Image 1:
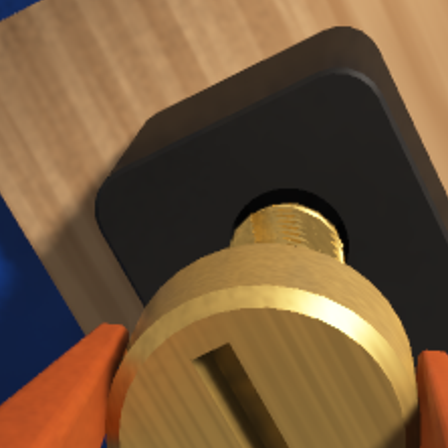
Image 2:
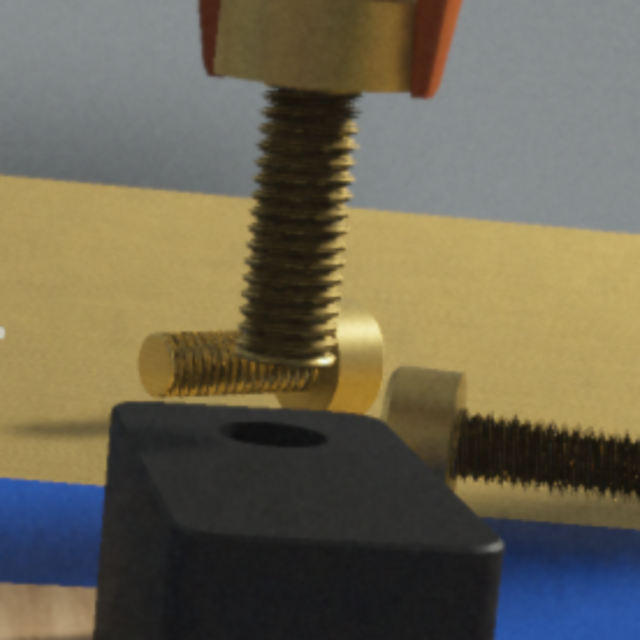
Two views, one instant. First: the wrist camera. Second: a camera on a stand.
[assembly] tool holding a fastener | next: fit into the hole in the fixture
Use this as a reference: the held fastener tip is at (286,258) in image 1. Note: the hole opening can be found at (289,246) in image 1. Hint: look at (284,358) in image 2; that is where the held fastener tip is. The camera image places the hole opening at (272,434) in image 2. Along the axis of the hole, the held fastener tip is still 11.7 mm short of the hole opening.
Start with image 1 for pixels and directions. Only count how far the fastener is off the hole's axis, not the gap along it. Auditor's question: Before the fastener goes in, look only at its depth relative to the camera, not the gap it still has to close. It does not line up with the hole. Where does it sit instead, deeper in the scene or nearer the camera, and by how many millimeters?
Nearer the camera, 2.0 mm
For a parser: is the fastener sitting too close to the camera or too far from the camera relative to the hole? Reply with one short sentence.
It is too close to the camera.
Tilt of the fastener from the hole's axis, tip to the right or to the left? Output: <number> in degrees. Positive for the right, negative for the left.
-0.6
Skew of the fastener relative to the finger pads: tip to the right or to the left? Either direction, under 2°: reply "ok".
ok
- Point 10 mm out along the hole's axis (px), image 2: (278,371)
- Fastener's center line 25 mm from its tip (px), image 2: (301,198)
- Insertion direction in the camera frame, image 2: [-0.07, 0.98, 0.16]
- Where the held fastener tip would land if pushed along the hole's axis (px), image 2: (277,432)
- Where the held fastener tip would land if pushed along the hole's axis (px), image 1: (290,233)
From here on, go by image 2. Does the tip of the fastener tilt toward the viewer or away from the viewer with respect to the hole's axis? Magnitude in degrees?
Toward, 0.3°
